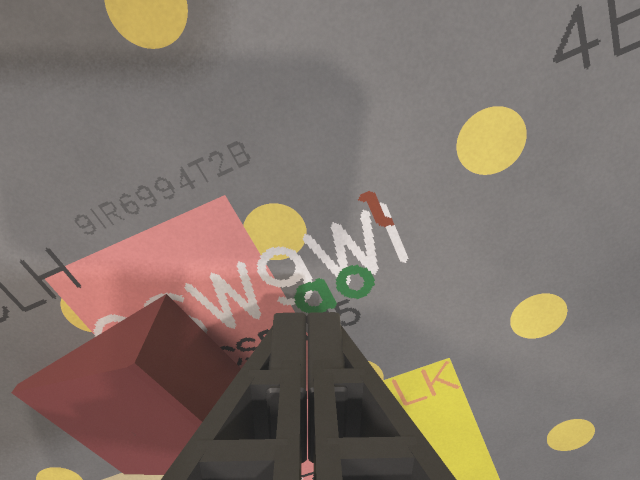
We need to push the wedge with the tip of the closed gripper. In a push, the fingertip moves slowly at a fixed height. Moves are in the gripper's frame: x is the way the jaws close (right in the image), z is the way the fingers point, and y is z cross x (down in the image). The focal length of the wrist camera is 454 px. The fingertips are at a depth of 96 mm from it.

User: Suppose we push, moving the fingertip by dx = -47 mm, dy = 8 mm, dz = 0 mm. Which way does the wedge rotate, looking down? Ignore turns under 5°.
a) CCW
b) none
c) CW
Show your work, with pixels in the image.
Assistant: The push goes from (306, 346) to (91, 377).
In the image, it goes mostly left.
The center of mass is at (155, 403). Projected to the push's height, it's at (144, 431).
The push's line passes above the center of mass.
Pushing left, above the center of mass, turns it counterclockwise.
Answer: a
